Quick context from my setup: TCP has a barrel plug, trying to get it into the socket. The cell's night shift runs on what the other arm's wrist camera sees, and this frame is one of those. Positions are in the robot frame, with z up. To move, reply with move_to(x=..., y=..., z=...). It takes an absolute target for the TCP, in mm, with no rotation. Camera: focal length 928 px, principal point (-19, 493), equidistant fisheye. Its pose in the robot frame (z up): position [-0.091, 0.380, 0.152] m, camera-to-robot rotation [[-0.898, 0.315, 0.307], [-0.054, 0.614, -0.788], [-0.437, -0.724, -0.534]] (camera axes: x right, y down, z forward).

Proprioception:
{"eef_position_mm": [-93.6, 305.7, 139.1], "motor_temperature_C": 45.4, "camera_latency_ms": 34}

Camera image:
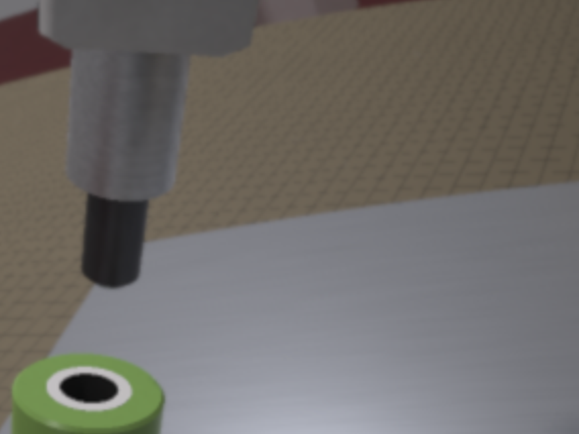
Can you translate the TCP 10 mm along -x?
move_to(x=-103.6, y=305.7, z=139.1)
